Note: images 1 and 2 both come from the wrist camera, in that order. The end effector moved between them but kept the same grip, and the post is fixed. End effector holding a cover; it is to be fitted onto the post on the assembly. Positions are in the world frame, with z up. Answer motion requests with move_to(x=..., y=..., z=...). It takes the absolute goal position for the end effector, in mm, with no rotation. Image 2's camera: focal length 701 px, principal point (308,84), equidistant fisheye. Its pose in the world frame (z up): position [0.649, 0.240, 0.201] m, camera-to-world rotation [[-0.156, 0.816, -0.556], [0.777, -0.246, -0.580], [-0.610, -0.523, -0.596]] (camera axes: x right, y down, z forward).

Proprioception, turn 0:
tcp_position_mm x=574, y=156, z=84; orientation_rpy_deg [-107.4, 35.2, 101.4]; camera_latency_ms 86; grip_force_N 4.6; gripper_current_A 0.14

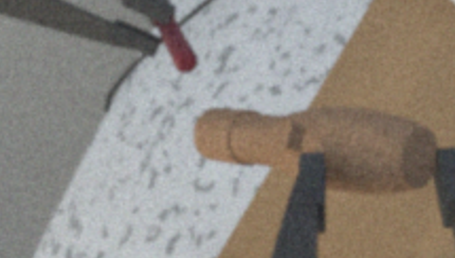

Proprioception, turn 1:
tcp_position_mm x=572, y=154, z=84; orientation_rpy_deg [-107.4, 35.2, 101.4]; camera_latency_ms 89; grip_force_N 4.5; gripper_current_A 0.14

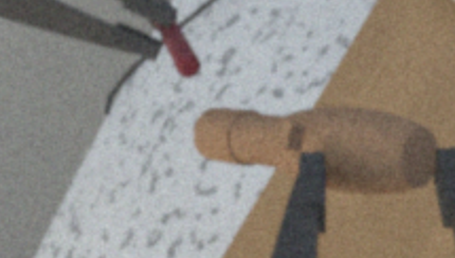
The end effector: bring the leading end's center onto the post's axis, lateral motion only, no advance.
move_to(x=563, y=160, z=102)
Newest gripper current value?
0.14 A
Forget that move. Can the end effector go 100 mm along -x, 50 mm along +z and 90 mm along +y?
move_to(x=472, y=244, z=134)
